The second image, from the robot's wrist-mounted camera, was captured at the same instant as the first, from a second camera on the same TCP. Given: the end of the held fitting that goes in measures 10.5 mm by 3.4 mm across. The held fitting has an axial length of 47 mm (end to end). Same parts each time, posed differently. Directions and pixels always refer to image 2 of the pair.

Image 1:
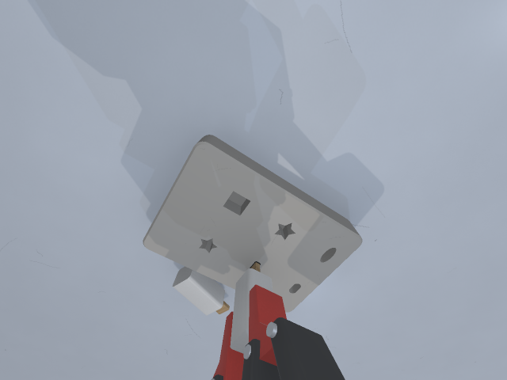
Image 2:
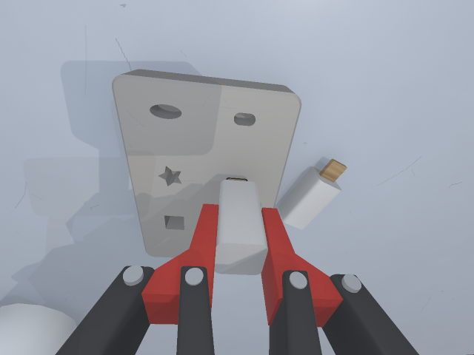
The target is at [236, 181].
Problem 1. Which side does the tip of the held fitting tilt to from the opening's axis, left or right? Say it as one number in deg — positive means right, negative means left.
0
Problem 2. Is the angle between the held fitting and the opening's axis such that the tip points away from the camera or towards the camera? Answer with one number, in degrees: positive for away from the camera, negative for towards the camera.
0
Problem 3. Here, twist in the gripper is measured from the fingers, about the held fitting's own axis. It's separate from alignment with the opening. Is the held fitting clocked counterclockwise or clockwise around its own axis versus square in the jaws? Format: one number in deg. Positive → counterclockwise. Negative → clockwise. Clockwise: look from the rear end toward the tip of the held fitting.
0
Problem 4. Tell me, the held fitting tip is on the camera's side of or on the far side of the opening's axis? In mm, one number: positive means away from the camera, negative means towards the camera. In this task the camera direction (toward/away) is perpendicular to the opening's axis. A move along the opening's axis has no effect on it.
0.0

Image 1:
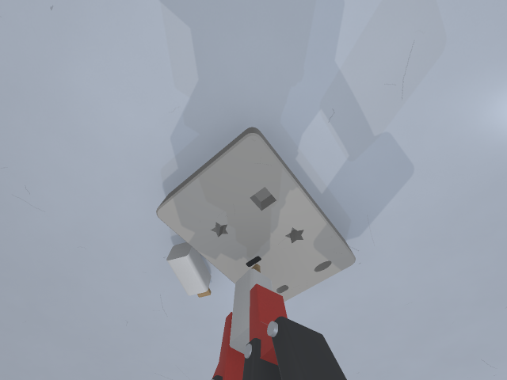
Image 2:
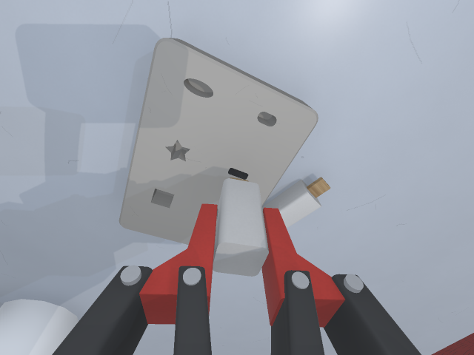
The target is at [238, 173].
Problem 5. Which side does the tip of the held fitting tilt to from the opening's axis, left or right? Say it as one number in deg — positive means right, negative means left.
2
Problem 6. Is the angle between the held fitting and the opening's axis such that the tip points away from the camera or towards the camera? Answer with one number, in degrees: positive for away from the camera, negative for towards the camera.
-1
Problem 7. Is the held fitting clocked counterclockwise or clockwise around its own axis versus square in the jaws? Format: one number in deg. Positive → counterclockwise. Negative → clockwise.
-6
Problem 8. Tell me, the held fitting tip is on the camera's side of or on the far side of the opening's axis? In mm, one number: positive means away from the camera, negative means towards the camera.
0.1

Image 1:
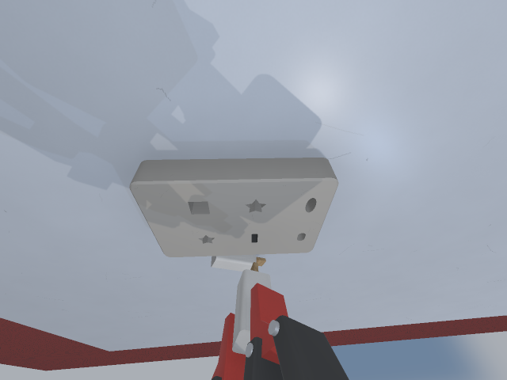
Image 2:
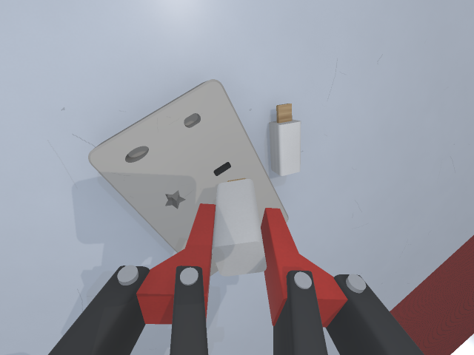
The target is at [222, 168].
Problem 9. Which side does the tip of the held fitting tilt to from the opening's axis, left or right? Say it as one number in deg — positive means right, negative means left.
17
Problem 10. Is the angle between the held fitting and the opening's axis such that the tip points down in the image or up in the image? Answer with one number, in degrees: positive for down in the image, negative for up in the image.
-12
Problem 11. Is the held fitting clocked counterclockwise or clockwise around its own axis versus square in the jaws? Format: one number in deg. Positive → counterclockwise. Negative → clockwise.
16
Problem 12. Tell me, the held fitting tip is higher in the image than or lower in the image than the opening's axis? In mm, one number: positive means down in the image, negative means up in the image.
0.6

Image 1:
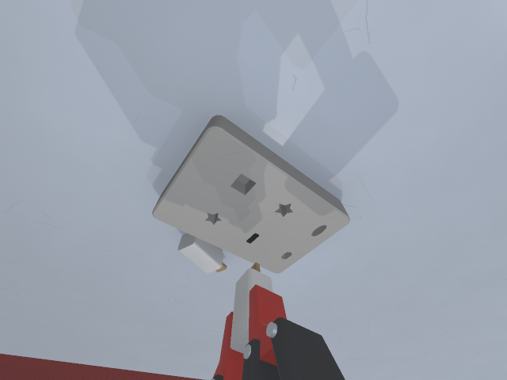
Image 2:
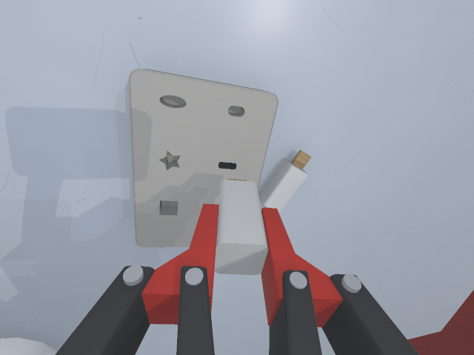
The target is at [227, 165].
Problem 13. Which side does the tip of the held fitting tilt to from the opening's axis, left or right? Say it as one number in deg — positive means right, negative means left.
11
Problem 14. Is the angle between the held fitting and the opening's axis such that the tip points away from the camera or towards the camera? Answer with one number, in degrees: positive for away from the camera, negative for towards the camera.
-3
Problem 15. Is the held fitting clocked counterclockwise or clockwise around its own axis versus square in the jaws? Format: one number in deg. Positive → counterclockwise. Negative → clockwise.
0
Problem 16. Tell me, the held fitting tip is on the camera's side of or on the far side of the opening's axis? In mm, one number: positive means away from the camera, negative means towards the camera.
-0.4

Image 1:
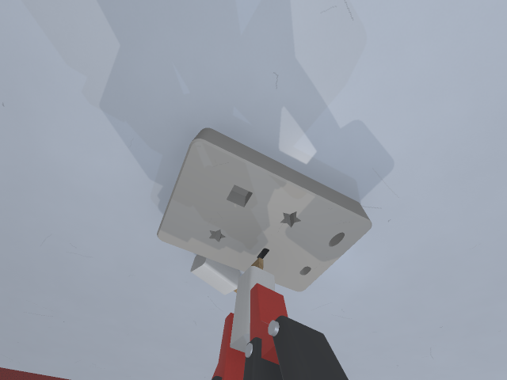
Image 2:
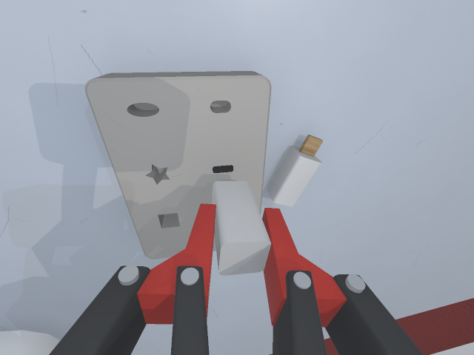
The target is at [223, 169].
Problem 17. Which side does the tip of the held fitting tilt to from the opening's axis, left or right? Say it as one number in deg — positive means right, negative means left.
0
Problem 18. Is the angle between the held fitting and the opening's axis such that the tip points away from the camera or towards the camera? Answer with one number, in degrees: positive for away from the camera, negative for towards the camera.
0
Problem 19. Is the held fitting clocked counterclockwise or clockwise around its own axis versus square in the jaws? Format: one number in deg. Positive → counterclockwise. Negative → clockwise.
0
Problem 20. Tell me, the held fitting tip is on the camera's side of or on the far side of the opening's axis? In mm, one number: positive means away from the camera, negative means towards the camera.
3.8

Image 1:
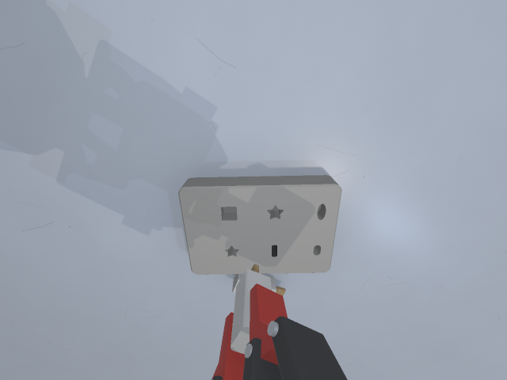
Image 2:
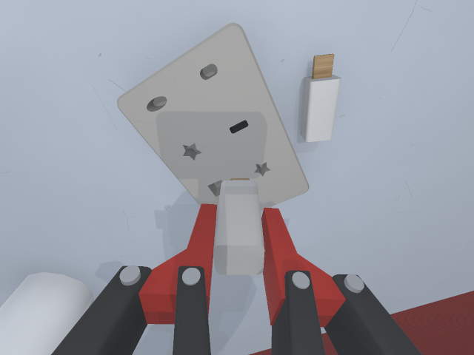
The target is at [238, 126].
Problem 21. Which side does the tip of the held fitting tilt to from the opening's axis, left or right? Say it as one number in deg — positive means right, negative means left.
2
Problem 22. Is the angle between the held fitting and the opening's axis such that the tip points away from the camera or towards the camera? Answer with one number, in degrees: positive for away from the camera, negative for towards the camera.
-1
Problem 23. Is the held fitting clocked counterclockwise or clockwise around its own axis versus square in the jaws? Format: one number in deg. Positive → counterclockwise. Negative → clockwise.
8
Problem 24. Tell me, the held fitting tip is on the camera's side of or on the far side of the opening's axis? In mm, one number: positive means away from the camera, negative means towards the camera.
18.6
